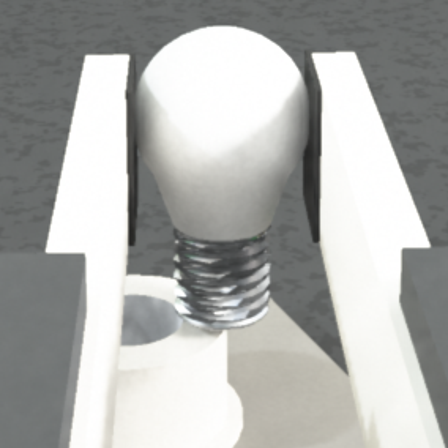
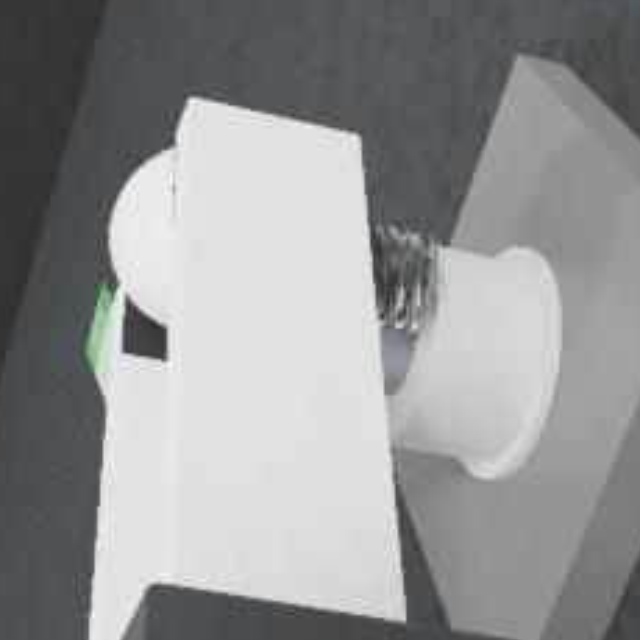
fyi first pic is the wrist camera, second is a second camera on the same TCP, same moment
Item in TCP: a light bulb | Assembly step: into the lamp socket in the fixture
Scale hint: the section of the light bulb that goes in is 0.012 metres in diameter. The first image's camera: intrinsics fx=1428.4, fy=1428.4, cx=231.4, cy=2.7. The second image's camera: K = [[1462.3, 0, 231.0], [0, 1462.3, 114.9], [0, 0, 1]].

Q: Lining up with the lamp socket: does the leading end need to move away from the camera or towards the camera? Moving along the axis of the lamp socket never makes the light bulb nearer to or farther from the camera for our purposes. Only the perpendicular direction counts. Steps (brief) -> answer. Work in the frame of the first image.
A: The first image: leading end at (222, 309), lamp socket at (129, 319)
The second image: leading end at (419, 283), lamp socket at (397, 340)
Let g be the gap along the axis, d the offset away from the first image's camera, and s the offset to the right in the first image
s ≈ 11.5 mm
In the first image it looks 0.8 mm out along the axis: 0.88 g + 0.47 d - 0.02 s = 0.8
In the second image it looks -6.9 mm across the axis (down is positive): -0.73 d - 0.68 s = -6.9
Solving: g = 1.8 mm, d = -1.3 mm
Answer: Away
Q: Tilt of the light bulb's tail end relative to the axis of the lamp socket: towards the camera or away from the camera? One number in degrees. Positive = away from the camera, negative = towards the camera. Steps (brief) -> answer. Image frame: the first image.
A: Leading end at (222, 309)
30 mm back along its center line: (221, 78)
If it were straight, that would be at (221, 78)
The difference has a component of 0.0 px towards the camera
At about 2.73 px/mm, that's 0.0 / 2.73 = 0.0 mm
Its tail end leans asin(0.0 / 30) = 0° that way
Answer: 0
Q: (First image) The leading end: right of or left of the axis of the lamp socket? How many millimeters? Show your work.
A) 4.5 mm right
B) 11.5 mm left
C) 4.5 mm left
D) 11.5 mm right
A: Leading end at (222, 309), lamp socket at (129, 319)
Gap along the axis ≈ 1.8 mm
Pushed straight in, it lands at (222, 322)
Its miss has a component of 92.9 px right
Scale that way ≈ 8.07 px/mm
Offset = 92.9 / 8.07 = 11.5 mm
Answer: D
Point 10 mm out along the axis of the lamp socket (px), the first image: (127, 245)
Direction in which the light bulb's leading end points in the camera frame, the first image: [0.00, 0.96, 0.27]
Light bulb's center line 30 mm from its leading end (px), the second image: (164, 229)
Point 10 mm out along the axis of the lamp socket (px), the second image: (318, 325)
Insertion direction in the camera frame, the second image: [0.96, 0.22, 0.19]
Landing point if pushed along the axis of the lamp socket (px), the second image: (434, 286)
